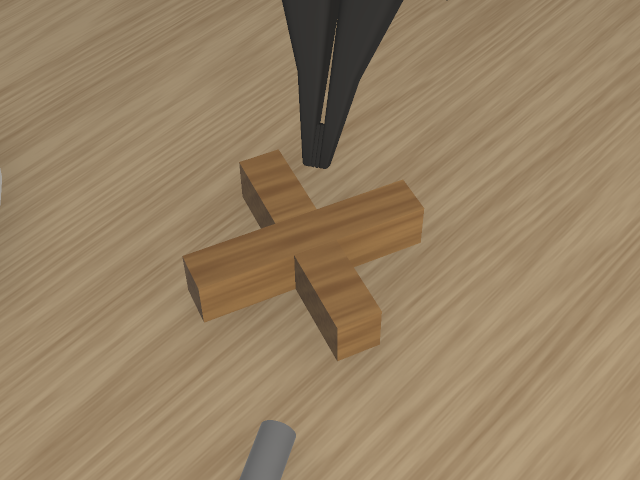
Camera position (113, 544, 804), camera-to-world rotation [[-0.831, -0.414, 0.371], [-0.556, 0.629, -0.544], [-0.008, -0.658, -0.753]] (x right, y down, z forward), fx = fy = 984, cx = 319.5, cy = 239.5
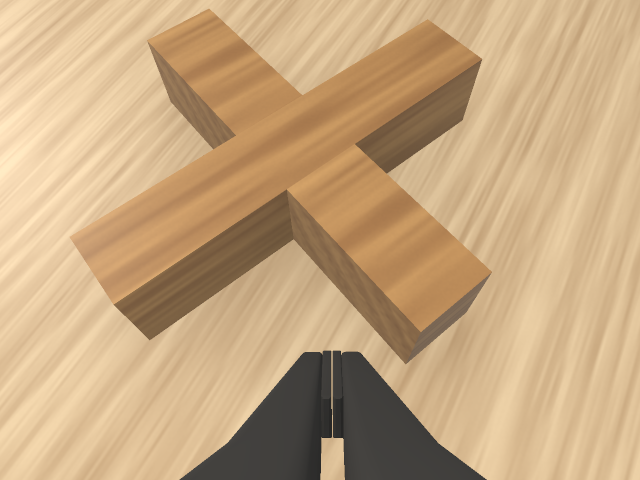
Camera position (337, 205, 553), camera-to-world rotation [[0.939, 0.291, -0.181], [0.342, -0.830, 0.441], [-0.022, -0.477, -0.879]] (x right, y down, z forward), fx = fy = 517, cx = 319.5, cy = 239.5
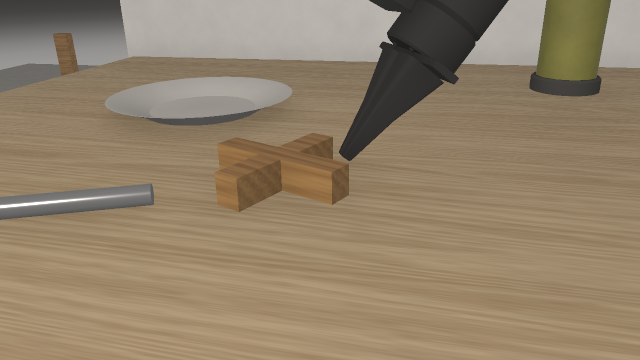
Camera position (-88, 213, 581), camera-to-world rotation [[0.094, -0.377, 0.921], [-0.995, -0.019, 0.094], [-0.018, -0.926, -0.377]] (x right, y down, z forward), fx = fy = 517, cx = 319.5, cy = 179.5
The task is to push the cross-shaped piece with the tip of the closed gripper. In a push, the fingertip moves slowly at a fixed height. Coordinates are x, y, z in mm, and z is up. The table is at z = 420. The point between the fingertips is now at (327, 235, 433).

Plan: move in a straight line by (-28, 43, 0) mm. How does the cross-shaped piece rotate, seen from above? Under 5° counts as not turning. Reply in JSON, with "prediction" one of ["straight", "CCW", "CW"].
{"prediction": "straight"}
